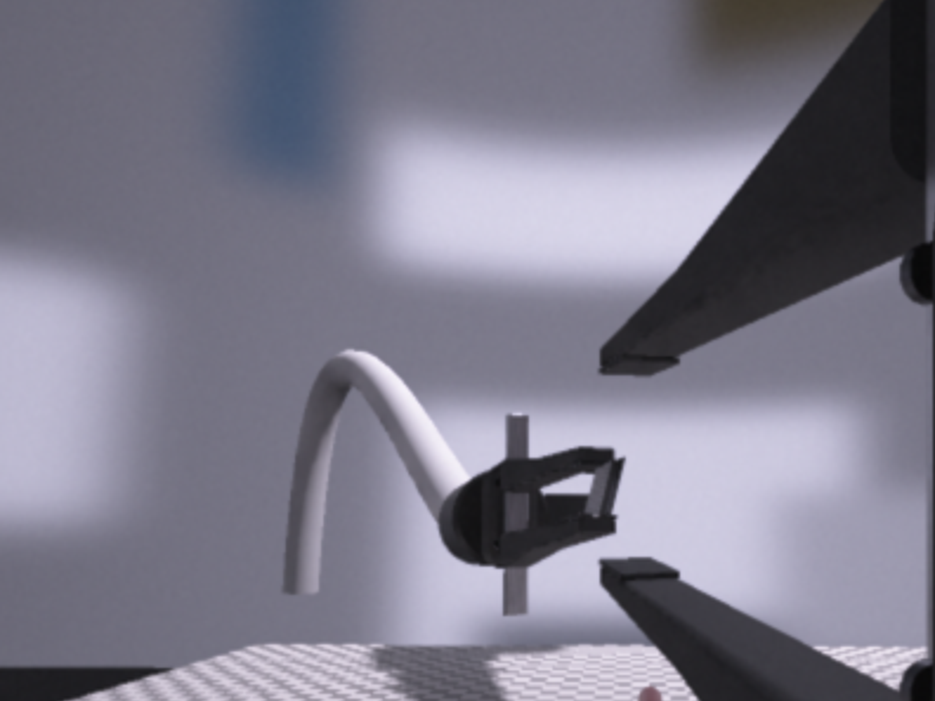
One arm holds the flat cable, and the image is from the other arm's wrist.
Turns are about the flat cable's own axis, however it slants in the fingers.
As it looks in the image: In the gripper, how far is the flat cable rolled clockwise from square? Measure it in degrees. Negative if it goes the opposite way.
16

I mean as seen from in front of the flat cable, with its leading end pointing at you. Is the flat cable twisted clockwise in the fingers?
yes

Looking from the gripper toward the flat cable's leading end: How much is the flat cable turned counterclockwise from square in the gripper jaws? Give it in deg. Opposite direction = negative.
16

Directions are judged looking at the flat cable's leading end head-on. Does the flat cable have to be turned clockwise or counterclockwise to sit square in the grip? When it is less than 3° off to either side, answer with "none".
counterclockwise
